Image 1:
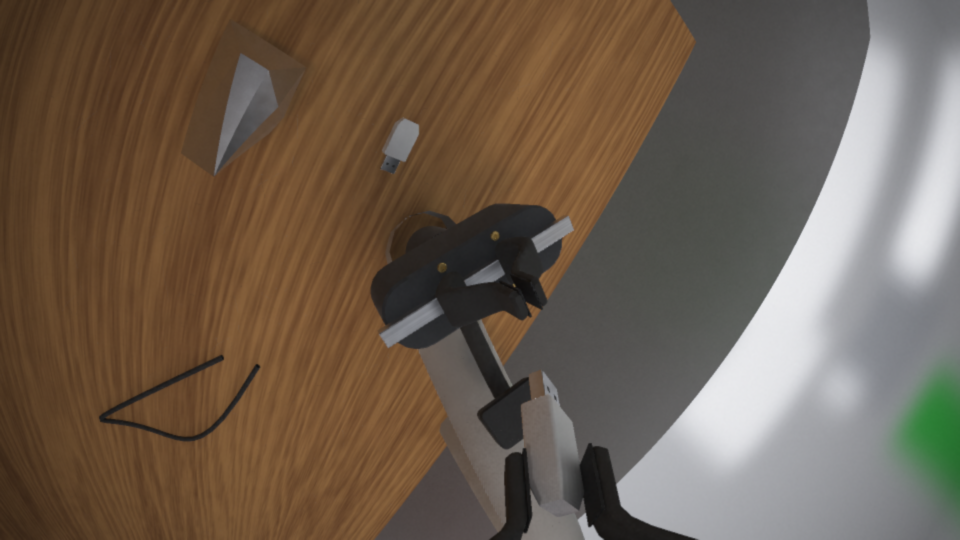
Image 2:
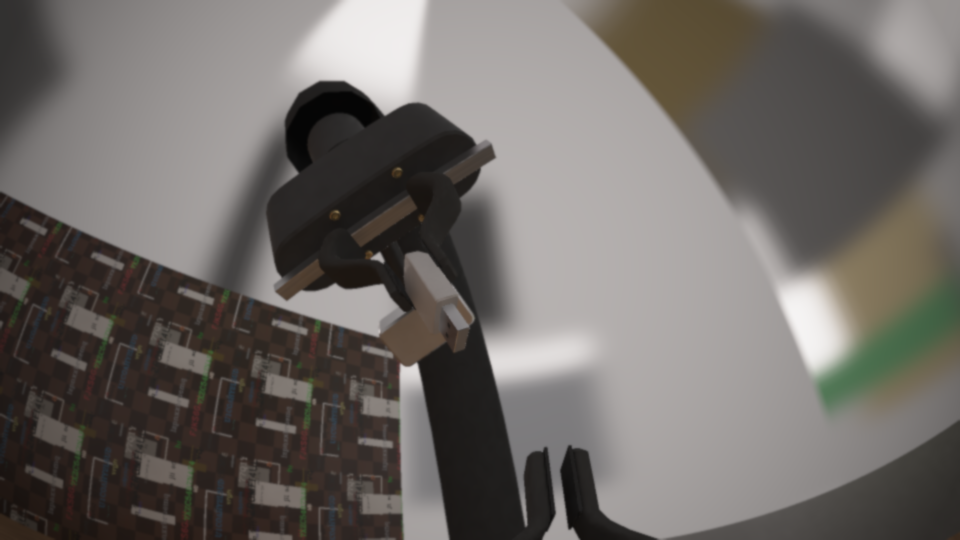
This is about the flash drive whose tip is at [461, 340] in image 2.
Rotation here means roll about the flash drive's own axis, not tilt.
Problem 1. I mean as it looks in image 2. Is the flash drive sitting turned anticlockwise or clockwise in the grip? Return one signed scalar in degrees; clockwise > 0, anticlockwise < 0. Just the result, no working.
30

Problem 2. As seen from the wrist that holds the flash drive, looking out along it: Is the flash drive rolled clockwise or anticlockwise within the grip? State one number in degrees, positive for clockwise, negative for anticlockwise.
-30

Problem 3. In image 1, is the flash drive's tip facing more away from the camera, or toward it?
away
